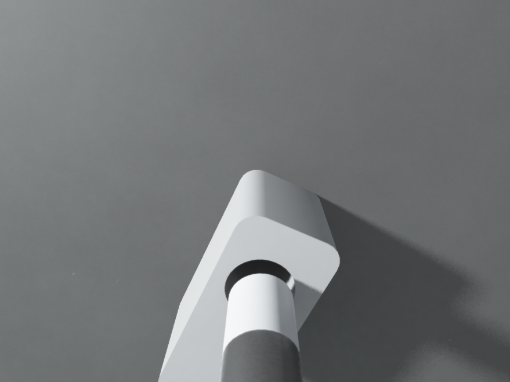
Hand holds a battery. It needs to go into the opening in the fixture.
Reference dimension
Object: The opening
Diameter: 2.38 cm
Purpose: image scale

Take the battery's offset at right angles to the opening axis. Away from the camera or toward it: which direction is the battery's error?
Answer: Away from the camera.
